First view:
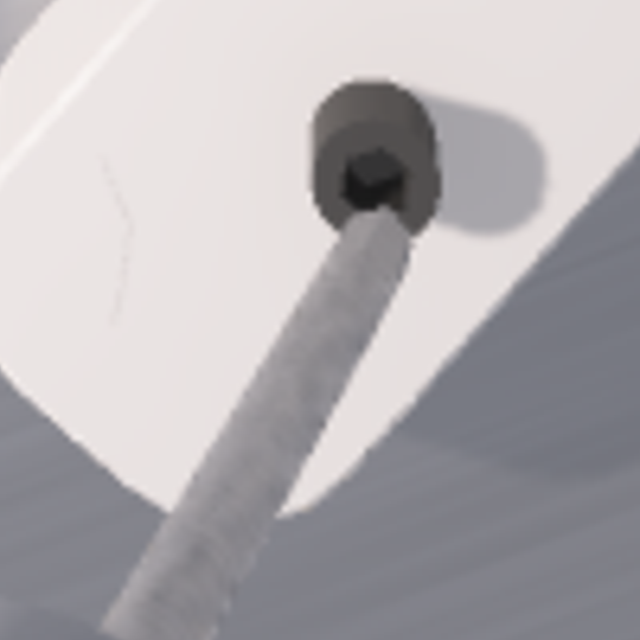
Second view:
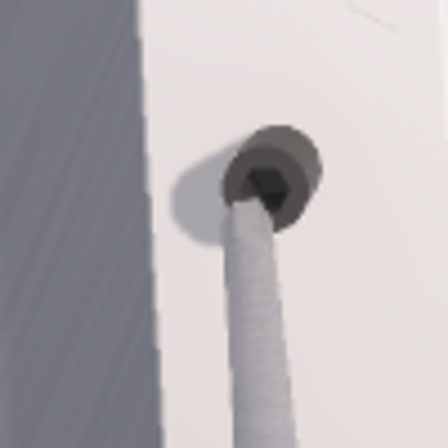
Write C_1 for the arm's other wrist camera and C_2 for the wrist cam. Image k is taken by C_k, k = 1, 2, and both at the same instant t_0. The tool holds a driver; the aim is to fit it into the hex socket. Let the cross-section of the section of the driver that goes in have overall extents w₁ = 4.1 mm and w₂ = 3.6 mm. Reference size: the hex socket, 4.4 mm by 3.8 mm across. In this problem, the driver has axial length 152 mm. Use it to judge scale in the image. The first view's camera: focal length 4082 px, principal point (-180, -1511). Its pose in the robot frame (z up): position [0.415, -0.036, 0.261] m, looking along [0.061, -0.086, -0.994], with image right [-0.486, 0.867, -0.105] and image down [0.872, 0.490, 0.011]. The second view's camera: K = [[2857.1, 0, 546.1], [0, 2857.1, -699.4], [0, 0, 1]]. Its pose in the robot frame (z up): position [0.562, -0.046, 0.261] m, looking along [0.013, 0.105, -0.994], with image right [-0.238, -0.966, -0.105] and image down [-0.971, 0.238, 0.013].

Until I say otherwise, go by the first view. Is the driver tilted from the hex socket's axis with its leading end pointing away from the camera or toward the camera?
Away

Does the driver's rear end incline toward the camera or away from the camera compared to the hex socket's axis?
Toward

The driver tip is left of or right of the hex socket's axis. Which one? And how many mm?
0.0 mm

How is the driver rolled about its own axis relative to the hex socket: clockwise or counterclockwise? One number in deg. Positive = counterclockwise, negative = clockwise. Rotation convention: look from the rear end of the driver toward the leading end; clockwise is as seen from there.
-2.3

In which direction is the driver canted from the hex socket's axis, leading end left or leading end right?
Right

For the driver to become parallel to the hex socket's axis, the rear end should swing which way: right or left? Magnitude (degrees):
Right, 9.9 deg

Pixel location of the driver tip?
(379, 242)

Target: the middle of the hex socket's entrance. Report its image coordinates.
(376, 184)

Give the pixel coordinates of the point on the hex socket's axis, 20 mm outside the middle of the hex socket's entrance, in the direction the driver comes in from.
(387, 345)

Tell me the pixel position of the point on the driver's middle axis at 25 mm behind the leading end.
(301, 379)

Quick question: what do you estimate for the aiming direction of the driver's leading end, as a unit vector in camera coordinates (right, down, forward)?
[0.28, 0.14, 0.95]

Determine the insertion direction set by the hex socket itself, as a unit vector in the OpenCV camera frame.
[0.10, -0.01, 0.99]

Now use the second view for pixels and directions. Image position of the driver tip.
(246, 221)

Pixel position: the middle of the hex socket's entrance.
(265, 189)

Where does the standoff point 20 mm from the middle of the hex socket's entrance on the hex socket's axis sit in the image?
(212, 273)

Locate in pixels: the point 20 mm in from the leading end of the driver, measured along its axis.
(253, 306)

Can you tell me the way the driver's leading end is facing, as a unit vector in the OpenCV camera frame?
[-0.13, 0.01, 0.99]

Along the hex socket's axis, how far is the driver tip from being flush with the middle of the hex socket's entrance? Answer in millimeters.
7.9 mm

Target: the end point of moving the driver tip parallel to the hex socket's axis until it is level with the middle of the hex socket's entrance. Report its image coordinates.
(266, 190)

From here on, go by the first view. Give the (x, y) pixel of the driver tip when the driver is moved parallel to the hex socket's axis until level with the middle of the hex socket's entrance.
(375, 182)
